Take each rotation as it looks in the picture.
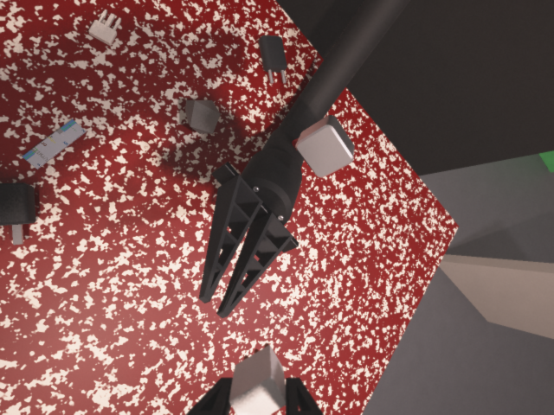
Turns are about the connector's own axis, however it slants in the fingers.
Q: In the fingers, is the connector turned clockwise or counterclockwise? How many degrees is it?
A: 29° counterclockwise

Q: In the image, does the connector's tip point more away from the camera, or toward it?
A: away
